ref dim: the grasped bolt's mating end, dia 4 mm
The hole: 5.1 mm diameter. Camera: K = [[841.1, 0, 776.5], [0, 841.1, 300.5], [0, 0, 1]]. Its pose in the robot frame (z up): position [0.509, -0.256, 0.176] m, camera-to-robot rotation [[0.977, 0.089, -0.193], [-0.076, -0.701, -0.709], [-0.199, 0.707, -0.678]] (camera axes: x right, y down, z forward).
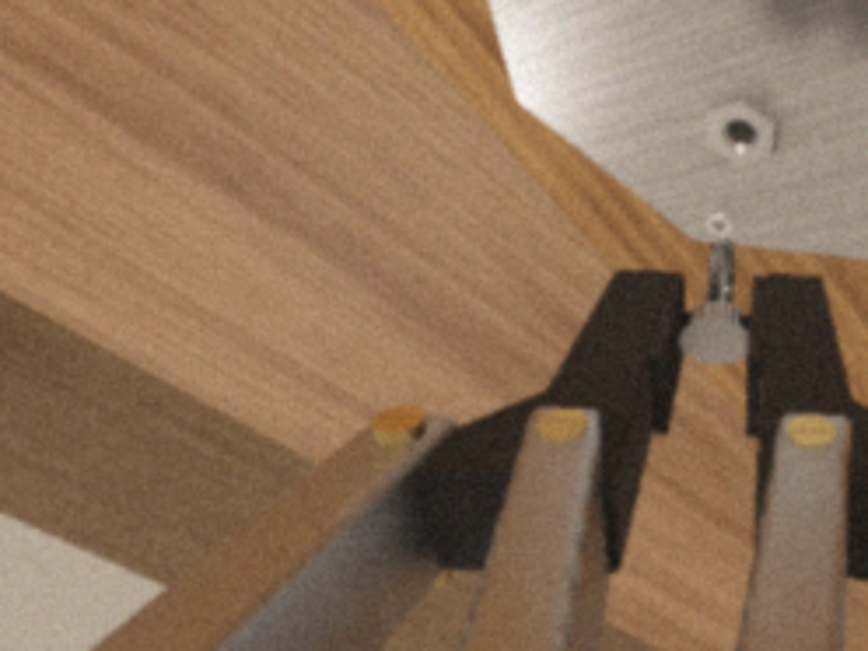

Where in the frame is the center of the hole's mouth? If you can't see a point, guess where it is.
[740, 135]
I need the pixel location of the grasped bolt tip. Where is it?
[723, 247]
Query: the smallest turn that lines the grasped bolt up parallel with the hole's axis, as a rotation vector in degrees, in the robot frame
[0, -11, 0]
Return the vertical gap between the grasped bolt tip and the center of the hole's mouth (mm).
28.4 mm
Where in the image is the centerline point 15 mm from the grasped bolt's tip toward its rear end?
[717, 321]
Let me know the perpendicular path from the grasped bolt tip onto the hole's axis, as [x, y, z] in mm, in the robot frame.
[-4.1, 0.2, 0.0]
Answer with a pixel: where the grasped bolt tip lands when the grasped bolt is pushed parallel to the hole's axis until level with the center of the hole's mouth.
[763, 137]
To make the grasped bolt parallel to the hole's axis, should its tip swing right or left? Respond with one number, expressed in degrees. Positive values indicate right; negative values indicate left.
10
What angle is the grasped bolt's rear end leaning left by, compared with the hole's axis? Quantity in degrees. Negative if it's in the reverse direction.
-10
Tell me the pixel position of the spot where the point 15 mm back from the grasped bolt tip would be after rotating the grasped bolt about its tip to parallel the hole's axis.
[697, 320]
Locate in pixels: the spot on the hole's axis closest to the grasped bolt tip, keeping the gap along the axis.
[697, 244]
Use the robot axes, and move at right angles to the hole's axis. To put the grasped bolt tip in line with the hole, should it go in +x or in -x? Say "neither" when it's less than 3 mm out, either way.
-x
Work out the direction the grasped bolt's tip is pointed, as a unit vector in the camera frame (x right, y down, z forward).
[0.02, -0.72, 0.70]
